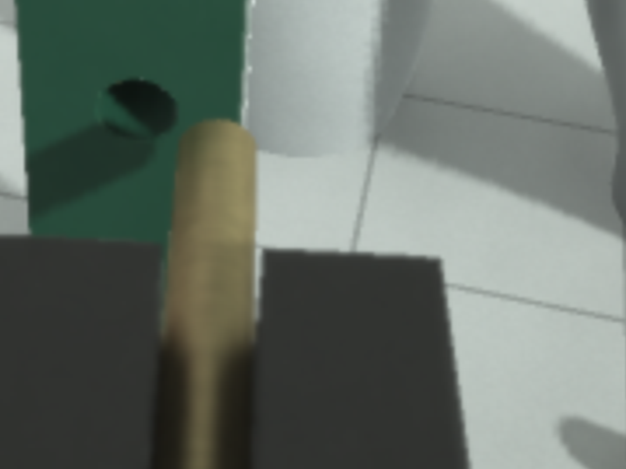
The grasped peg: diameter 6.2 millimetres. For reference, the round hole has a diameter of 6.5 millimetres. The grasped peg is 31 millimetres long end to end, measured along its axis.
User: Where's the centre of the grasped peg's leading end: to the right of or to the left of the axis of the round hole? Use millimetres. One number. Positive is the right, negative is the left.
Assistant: 6.8
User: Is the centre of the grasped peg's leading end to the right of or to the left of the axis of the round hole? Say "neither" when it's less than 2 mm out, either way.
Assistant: right
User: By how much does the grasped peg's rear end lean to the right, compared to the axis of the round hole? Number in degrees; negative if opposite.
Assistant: 1
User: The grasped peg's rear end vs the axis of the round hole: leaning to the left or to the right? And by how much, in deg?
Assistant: right, 1°
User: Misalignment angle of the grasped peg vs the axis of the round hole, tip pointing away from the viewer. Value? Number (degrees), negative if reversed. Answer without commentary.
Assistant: -1
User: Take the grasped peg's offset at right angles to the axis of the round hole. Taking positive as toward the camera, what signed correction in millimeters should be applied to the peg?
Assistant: -2.5 mm
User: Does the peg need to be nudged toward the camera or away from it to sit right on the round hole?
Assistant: Away from it
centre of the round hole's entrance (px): [136, 111]
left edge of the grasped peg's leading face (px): [184, 141]
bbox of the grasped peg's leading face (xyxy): [184, 120, 251, 169]
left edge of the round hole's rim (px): [97, 106]
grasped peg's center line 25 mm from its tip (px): [202, 434]
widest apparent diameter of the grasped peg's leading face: 66 px
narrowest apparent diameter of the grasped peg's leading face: 49 px
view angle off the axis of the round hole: 42°
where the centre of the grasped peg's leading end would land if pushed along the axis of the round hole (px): [221, 98]
